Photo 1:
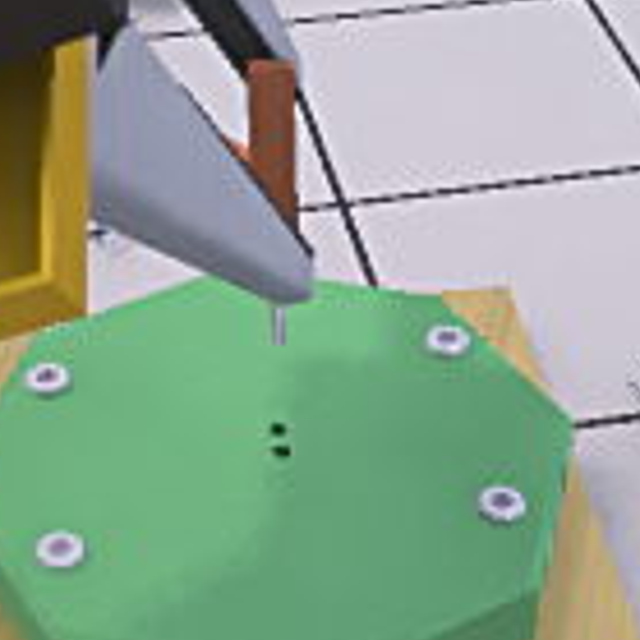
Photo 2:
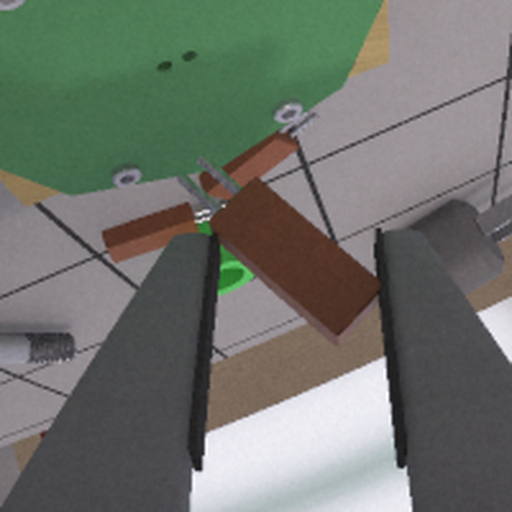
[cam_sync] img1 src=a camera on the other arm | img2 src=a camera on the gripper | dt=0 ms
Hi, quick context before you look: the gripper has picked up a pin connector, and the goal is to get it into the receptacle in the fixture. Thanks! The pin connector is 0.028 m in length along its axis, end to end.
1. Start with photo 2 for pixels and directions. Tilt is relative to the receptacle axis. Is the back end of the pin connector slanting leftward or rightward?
It slants rightward.
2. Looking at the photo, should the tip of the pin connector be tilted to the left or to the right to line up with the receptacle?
To the right.
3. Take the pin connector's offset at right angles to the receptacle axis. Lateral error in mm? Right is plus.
-2.8 mm
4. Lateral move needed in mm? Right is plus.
2.8 mm
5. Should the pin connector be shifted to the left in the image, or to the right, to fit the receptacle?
It should be shifted to the right.
